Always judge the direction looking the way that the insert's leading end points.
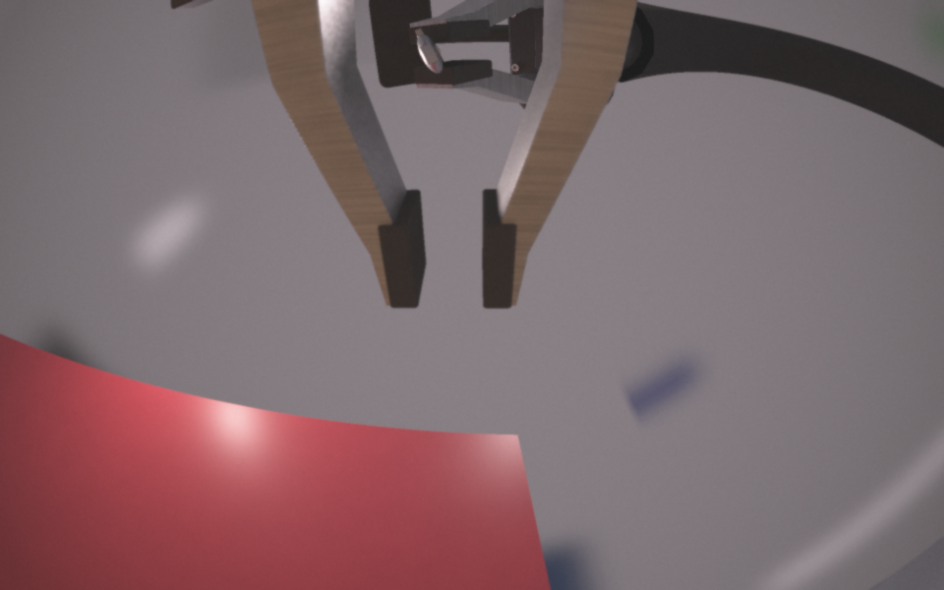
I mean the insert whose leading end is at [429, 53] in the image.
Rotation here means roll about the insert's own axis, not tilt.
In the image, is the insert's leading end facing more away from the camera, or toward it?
Toward

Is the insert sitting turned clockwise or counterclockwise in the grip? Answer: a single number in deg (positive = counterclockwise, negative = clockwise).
-19.6
